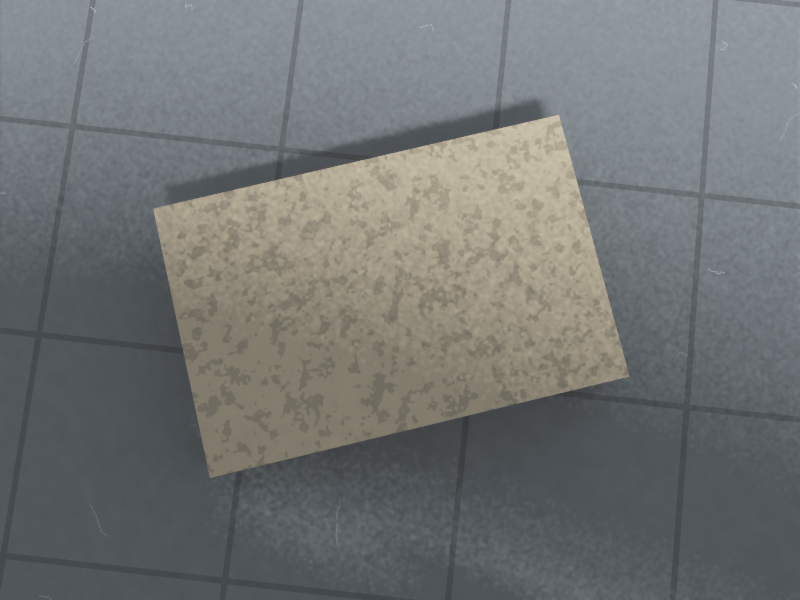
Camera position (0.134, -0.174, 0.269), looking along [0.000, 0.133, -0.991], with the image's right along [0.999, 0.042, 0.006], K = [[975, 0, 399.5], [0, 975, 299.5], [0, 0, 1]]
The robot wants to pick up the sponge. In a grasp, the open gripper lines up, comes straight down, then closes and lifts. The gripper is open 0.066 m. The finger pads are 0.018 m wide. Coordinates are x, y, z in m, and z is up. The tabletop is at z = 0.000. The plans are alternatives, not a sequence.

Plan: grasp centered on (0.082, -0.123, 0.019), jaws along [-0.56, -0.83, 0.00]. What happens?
It slips out as the fingers close.

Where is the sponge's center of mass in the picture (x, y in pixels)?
(389, 299)

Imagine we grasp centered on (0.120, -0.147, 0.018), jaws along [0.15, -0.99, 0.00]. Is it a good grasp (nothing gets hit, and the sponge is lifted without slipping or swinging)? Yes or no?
No
